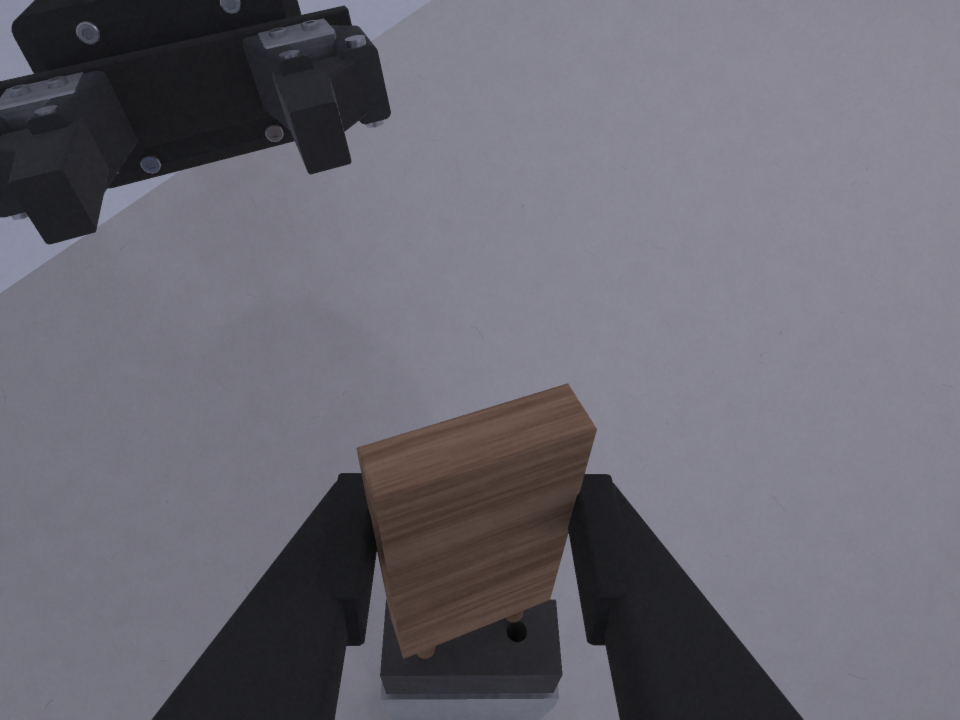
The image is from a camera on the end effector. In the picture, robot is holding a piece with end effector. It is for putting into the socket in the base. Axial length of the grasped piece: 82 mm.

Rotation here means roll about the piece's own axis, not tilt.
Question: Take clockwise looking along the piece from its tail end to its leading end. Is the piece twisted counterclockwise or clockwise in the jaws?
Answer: counterclockwise
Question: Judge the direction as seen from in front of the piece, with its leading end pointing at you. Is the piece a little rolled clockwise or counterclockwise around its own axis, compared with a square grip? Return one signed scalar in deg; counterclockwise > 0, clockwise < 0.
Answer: -21
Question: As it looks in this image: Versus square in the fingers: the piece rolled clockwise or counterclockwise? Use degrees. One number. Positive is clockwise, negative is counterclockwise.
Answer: -21
